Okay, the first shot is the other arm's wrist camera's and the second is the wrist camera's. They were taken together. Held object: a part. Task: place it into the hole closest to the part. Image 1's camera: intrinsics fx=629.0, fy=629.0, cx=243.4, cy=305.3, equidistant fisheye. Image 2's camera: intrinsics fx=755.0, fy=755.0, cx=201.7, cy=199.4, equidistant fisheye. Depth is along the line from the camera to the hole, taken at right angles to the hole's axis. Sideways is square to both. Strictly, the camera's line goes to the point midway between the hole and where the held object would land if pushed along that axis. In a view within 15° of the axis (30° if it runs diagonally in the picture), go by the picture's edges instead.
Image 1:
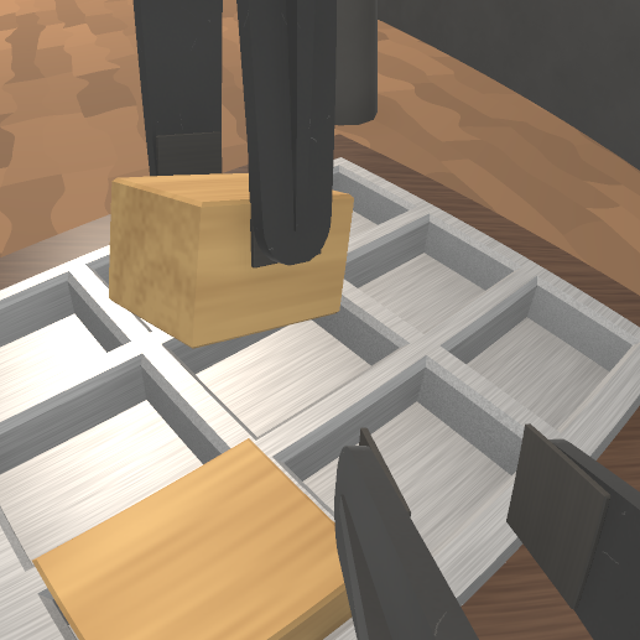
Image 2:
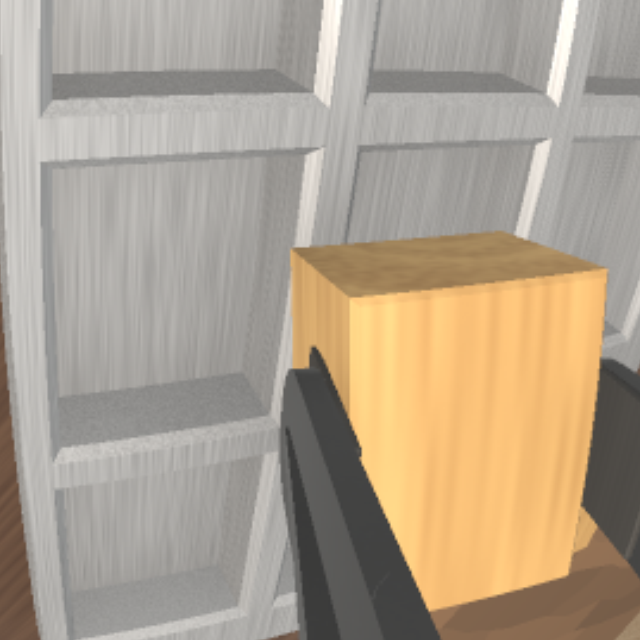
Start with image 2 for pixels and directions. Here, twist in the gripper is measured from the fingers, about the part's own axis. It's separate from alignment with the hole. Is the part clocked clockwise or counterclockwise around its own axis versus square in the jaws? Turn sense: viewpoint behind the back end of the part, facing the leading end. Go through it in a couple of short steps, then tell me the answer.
Across its leading end, its midline runs from (297, 392) to (489, 366)
Square in the fingers, that would run from (297, 384) to (488, 373)
So it's rolled about 4° counterclockwise
So: counterclockwise
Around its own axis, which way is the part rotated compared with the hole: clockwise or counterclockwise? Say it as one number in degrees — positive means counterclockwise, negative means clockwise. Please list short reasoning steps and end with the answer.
Across its leading end, its midline runs from (297, 392) to (489, 366)
Matched to the hole, that would run from (297, 387) to (488, 371)
So it's rolled about 3° counterclockwise
So: 3
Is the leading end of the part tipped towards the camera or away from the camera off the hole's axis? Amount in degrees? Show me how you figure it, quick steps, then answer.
If it were straight, the part would be seen about 51° from end-on
It's seen about 30° from end-on
Its back end leans 51 - 30 = 21° towards the camera, so its leading end points away from the camera
So: 21° away
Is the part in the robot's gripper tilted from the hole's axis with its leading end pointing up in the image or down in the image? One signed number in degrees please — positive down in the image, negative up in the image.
3
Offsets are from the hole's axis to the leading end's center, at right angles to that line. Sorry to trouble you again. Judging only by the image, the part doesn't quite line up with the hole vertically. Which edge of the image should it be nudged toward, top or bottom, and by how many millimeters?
Top, 17.3 mm
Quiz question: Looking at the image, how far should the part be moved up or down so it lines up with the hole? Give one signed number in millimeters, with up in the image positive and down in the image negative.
+17.3 mm
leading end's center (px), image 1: (225, 308)
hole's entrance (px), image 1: (286, 344)
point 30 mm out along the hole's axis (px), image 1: (290, 256)
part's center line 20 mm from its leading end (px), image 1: (230, 236)
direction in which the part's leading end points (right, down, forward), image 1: [-0.08, 0.94, 0.32]
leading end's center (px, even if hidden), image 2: (397, 379)
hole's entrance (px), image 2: (435, 282)
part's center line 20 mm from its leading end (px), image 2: (442, 424)
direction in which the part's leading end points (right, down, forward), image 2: [-0.11, -0.13, 0.99]
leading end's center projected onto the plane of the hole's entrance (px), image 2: (367, 346)
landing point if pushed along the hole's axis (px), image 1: (226, 338)
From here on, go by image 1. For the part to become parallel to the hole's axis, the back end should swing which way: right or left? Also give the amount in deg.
5° left
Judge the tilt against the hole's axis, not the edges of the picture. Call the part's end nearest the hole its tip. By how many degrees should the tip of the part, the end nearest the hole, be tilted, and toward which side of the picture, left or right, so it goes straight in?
5° to the right
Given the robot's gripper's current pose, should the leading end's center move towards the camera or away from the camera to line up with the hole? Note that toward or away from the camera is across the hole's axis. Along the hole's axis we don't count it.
towards
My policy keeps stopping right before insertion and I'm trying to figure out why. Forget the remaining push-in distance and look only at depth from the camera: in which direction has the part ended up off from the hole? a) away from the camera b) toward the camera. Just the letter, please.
a
